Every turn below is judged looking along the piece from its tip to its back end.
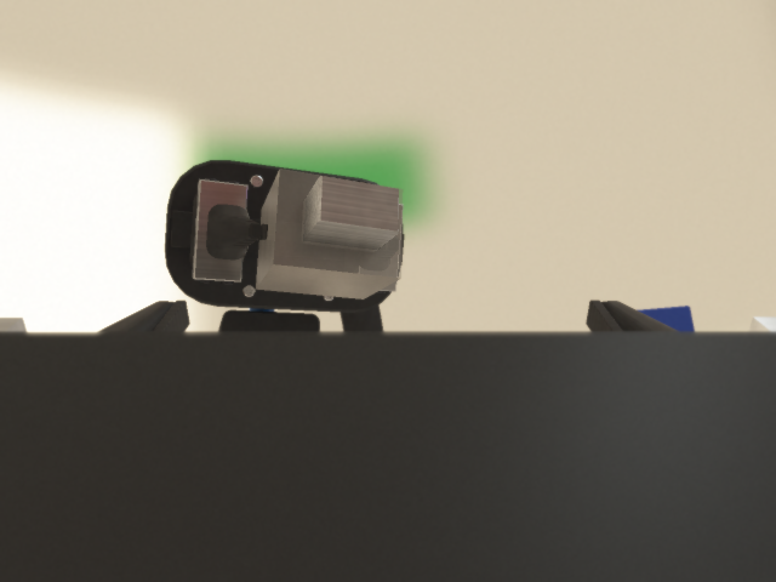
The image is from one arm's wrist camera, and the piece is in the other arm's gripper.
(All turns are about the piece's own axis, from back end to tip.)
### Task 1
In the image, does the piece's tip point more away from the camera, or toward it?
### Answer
Toward
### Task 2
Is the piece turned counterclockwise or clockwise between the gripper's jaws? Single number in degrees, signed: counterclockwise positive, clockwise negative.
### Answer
-2.2
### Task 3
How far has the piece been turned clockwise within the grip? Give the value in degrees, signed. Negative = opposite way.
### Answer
2.2
